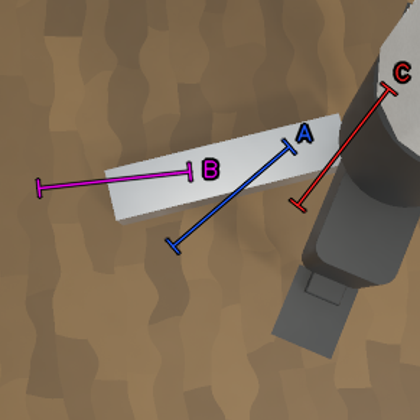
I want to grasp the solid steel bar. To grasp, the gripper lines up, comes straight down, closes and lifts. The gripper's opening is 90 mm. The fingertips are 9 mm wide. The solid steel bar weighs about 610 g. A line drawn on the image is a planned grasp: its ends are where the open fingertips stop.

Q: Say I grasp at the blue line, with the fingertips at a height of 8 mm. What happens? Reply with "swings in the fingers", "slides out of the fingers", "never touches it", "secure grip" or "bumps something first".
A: bumps something first
